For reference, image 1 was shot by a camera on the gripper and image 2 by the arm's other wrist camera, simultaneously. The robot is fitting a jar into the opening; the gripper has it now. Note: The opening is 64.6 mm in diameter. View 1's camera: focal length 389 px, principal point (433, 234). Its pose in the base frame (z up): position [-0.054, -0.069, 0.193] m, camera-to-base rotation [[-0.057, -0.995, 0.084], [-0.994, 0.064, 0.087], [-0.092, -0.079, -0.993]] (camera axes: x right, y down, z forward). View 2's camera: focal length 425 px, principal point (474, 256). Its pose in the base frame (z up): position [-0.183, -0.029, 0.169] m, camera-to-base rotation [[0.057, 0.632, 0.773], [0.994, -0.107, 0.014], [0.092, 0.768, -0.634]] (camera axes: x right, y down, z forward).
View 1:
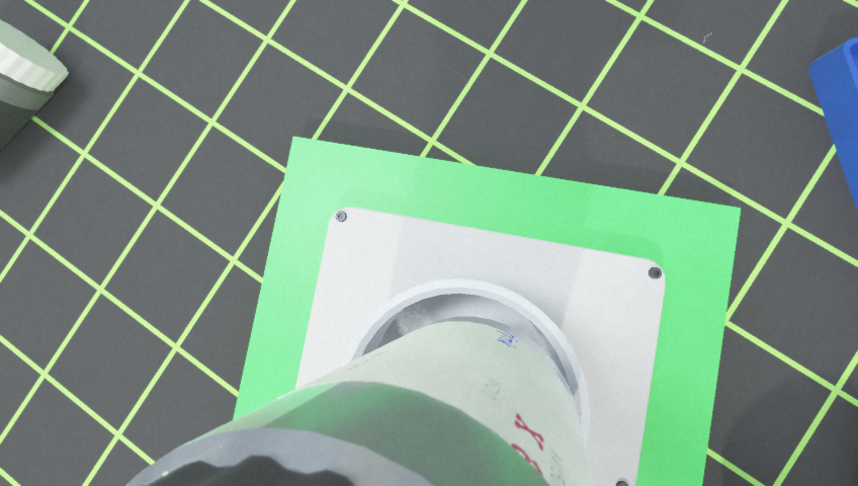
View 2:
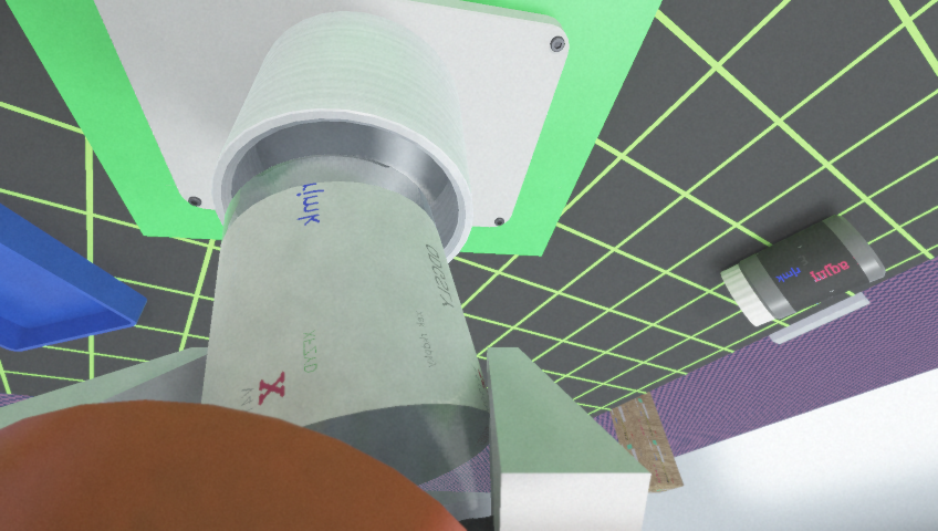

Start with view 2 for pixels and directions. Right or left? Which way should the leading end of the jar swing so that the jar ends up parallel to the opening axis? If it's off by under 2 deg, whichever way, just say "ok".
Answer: Right
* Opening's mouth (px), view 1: (458, 407)
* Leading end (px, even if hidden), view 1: (471, 418)
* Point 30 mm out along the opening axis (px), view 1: (454, 458)
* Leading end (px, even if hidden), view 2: (335, 231)
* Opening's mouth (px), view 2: (350, 220)
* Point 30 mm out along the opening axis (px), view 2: (339, 305)
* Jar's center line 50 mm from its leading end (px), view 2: (353, 395)
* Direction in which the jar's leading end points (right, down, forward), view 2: [-0.27, -0.74, 0.61]
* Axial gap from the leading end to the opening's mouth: 4.9 mm
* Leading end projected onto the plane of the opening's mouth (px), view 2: (337, 218)
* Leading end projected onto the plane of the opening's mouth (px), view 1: (471, 411)
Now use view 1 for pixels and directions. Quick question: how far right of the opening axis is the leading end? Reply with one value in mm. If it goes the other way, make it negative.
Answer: 3.6
